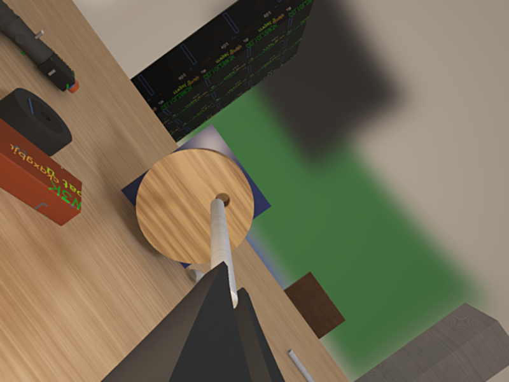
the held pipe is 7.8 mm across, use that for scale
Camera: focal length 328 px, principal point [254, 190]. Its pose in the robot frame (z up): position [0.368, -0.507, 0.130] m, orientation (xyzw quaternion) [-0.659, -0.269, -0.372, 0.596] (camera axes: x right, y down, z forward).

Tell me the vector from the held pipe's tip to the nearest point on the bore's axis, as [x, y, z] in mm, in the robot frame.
[3.7, 0.0, 0.8]

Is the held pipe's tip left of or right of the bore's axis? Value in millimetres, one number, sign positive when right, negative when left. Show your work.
Tip at [217, 205], bore at [222, 200]
Gap along the axis ≈ 29.5 mm
Pushed straight in, it lands at [218, 196]
Its miss has a component of 4.2 px left
Scale that way ≈ 1.51 px/mm
Offset = 4.2 / 1.51 = 2.8 mm
Answer: -2.8

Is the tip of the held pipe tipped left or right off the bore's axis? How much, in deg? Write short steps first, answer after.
Tip at [217, 205]
50 mm back along its center line: [219, 238]
If it were straight, that would be at [214, 226]
The difference has a component of 5.0 px right
At about 2.35 px/mm, that's 5.0 / 2.35 = 2.1 mm
Its back end leans asin(2.1 / 50) = 2° that way, so its tip points left
Answer: 2° left

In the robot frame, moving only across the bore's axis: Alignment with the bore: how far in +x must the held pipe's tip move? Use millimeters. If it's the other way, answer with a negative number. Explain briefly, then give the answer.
Move right ≈ 2.8 mm, along [0.58, 0.00, 0.81]
Move down in the image ≈ 2.5 mm, along [0.81, 0.00, -0.58]
x: 2.8 × 0.58 + 2.5 × 0.81 = 3.6 mm
Answer: 3.6

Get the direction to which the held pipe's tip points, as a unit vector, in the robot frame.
[-0.11, 0.99, 0.03]

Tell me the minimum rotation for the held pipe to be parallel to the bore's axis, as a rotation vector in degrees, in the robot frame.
[-1, 0, -6]

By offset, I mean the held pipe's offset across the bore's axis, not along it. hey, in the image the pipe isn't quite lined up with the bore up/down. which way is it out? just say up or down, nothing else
up

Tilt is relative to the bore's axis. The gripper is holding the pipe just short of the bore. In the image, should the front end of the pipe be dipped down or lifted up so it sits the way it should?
down

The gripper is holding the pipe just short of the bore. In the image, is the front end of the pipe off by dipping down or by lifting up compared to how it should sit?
up

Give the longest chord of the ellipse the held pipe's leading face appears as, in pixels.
13

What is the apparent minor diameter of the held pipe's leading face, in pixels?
13

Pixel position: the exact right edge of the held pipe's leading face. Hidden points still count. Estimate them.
[223, 204]

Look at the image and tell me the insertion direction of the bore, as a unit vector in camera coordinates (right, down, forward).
[-0.09, -0.14, 0.99]

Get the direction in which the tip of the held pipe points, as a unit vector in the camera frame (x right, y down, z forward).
[-0.13, -0.25, 0.96]

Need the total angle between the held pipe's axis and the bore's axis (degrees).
6
